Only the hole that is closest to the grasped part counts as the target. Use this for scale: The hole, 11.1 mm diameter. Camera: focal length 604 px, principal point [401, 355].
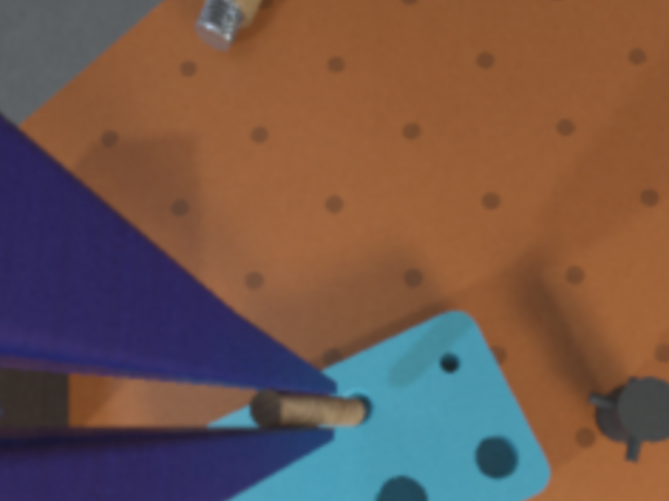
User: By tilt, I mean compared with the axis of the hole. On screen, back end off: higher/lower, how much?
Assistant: Lower, 3.9°

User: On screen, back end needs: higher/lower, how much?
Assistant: Higher, 3.9°

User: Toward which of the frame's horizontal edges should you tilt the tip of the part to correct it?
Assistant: Toward the bottom edge

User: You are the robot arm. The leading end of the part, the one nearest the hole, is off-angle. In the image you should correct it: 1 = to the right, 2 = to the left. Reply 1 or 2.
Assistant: 2

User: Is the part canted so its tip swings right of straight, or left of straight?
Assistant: Right

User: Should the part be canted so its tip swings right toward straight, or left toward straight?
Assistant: Left

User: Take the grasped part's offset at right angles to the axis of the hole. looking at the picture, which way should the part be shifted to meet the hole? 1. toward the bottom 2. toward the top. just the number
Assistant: 2

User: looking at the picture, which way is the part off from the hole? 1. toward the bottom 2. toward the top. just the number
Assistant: 1
